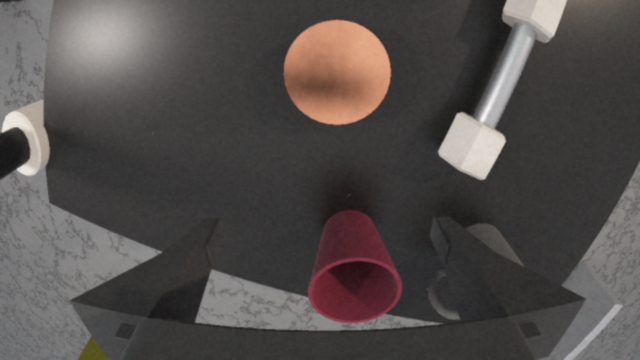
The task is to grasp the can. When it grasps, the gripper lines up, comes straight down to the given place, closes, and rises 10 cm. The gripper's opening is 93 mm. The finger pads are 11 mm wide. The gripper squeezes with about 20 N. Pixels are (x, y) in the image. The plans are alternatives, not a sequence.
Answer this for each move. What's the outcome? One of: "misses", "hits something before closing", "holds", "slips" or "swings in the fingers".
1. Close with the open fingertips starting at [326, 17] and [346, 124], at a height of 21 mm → holds
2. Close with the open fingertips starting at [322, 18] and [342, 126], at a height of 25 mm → holds
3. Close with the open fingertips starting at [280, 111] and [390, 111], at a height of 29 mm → slips
